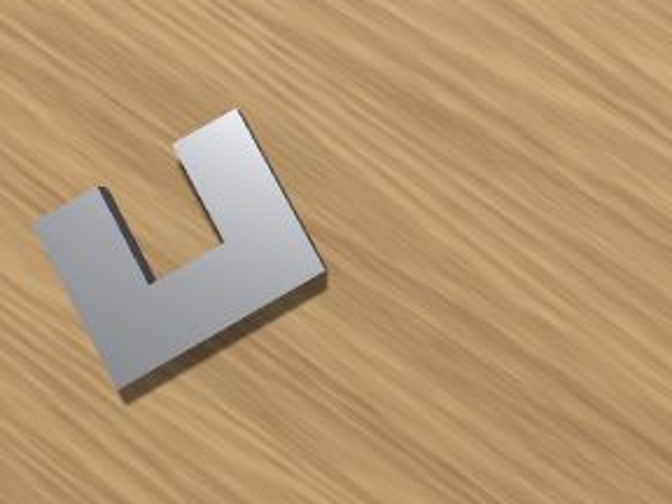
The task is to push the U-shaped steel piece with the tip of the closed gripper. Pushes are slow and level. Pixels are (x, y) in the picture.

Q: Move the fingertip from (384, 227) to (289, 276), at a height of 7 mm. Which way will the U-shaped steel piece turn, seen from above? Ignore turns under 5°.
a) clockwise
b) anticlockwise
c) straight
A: a
